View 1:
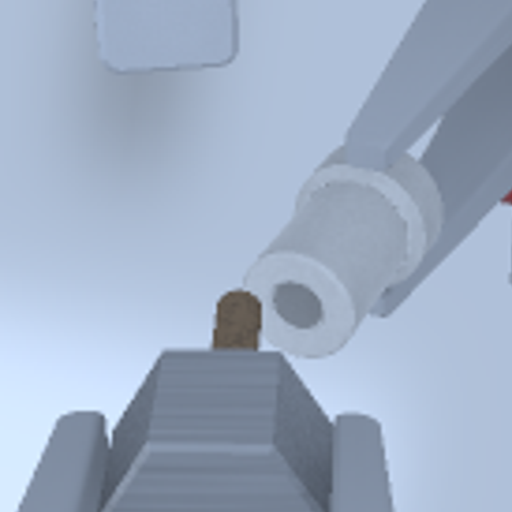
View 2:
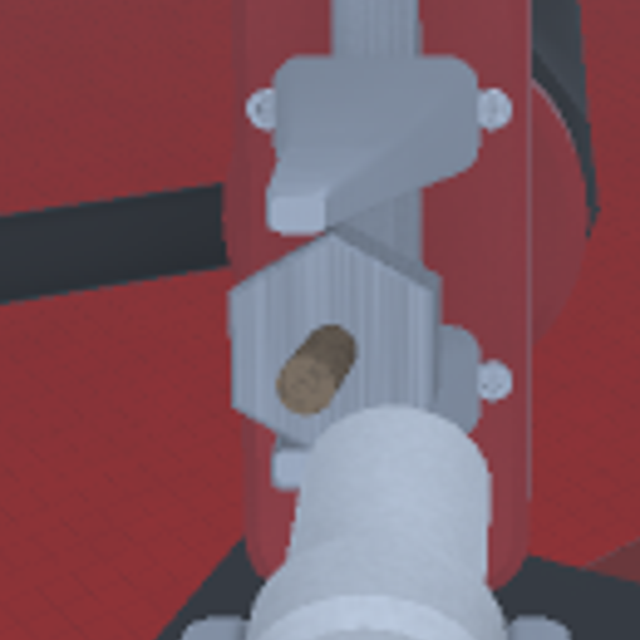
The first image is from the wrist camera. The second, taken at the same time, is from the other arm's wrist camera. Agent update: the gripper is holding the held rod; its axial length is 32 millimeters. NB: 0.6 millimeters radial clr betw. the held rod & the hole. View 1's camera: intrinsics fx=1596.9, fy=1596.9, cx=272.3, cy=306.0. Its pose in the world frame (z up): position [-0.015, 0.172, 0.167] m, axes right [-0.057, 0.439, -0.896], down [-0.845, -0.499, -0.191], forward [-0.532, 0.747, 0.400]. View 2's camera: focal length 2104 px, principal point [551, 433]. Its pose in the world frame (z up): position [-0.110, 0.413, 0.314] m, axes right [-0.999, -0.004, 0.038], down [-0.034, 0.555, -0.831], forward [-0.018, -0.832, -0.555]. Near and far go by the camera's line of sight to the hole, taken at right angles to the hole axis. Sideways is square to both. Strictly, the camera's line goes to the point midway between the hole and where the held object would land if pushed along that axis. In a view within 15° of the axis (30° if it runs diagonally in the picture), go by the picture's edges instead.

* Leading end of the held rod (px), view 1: [239, 309]
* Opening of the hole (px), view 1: [295, 308]
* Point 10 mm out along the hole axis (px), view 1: [255, 359]
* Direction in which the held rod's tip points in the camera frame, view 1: [0.05, -0.54, 0.84]
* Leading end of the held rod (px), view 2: [305, 386]
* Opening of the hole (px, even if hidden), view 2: [397, 483]
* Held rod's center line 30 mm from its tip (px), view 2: [344, 332]
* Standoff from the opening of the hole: 13 mm
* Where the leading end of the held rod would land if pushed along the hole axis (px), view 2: [286, 480]
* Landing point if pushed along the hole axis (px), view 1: [293, 245]
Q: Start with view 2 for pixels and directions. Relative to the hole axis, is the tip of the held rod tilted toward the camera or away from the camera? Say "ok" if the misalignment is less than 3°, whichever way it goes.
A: Toward
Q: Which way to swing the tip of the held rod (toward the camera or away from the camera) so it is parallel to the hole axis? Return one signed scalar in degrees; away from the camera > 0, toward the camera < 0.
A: 21
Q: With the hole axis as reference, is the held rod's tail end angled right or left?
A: Right
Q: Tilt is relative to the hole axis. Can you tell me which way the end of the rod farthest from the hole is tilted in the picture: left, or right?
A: Right
